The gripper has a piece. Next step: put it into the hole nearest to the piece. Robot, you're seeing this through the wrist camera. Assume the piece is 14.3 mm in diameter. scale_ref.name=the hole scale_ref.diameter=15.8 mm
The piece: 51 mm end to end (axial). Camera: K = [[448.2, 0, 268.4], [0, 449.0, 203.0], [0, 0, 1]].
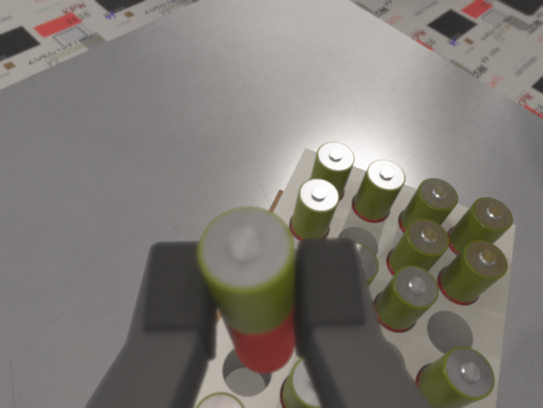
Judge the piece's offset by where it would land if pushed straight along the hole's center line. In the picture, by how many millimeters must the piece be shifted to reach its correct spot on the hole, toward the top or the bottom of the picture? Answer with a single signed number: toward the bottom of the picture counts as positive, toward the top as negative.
-2.9 mm
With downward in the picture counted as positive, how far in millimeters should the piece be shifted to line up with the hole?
-2.9 mm
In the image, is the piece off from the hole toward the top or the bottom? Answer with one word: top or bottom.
bottom
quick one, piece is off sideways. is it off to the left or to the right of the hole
to the right
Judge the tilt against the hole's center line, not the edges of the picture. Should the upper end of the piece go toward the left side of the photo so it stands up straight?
No
